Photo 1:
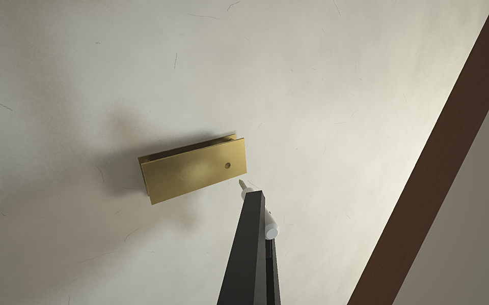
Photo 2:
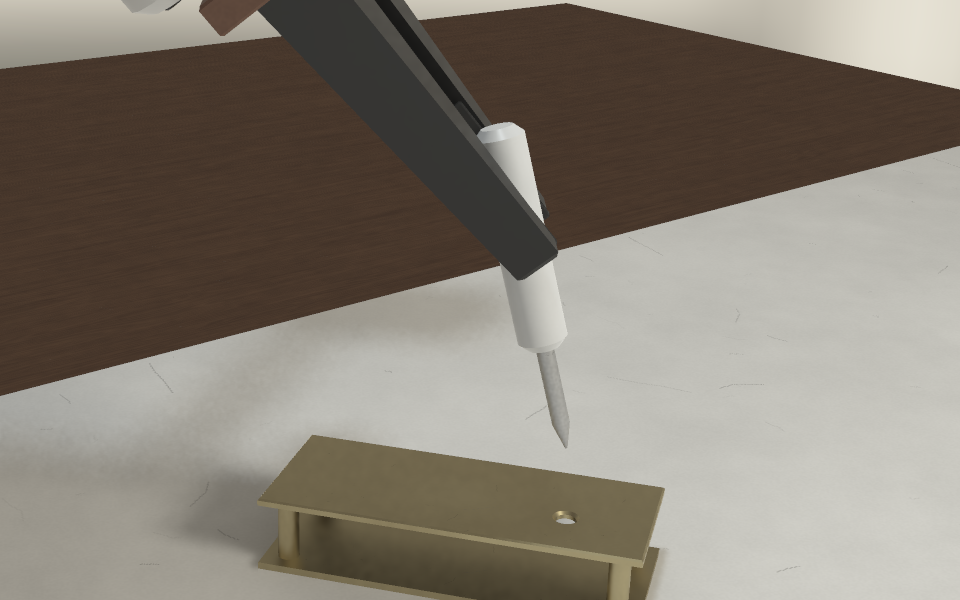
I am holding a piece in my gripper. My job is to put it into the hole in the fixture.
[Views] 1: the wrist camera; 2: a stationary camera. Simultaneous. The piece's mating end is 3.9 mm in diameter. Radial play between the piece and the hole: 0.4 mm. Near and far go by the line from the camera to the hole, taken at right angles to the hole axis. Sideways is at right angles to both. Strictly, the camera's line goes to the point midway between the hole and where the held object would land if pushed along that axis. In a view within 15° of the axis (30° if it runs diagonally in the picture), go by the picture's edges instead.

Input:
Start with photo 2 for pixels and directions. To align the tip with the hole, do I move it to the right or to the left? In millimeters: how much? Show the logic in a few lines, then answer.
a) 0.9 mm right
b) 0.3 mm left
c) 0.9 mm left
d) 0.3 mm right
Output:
Tip at (566, 447), hole at (565, 517)
Gap along the axis ≈ 20.3 mm
Pushed straight in, it lands at (560, 529)
Its miss has a component of 4.2 px to the left
Scale that way ≈ 4.46 px/mm
Offset = 4.2 / 4.46 = 0.9 mm
Answer: a
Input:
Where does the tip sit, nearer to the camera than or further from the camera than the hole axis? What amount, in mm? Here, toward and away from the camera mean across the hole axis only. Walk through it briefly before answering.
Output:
Photo 2: tip at (566, 447), hole at (565, 517)
Photo 1: tip at (239, 179), hole at (227, 165)
Let g be the gap along the axis, d the offset away from photo 2's camera, and s the offset to the right in photo 2
s ≈ -1.0 mm
In photo 2 it looks 15.0 mm out along the axis: 0.88 g + 0.48 d = 15.0
In photo 1 it looks 14.8 mm out along the axis: 0.55 g - 0.69 d + 0.47 s = 14.8
Solving: g = 20.3 mm, d = -6.0 mm
Answer: nearer, 6.0 mm
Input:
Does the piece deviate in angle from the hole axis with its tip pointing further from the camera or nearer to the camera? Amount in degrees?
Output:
nearer, 3 deg
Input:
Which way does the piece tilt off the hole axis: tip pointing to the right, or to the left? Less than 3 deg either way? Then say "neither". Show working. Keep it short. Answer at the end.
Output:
Tip at (566, 447)
50 mm back along its center line: (519, 230)
If it were straight, that would be at (580, 229)
The difference has a component of 61.8 px to the left
At about 4.82 px/mm, that's 61.8 / 4.82 = 12.8 mm
Its rear end leans asin(12.8 / 50) = 15° that way, so its tip points to the right
Answer: right
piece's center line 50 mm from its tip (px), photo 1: (259, 212)
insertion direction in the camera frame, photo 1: [-0.52, -0.27, 0.81]
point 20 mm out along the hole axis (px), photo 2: (571, 437)
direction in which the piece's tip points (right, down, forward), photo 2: [0.21, 0.94, 0.28]
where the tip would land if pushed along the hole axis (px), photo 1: (228, 171)
